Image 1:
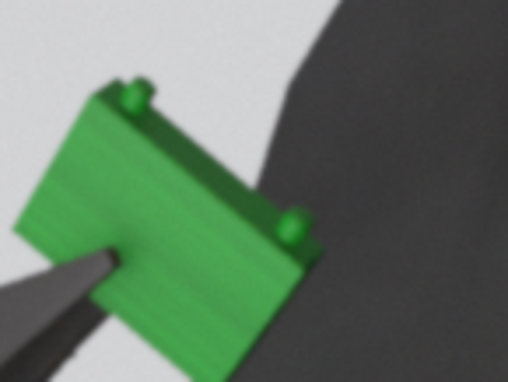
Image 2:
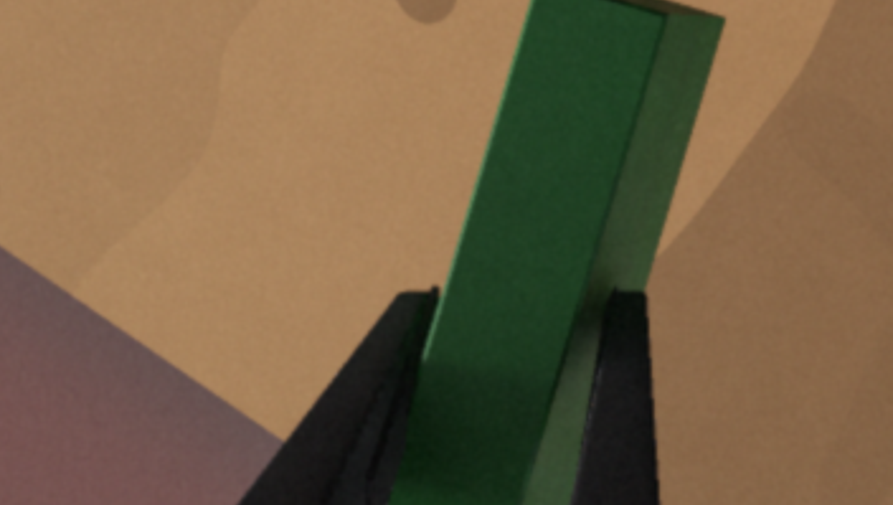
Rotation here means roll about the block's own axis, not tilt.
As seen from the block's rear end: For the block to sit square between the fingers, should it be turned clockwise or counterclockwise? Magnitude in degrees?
counterclockwise, 17°

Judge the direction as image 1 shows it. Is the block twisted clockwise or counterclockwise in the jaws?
counterclockwise
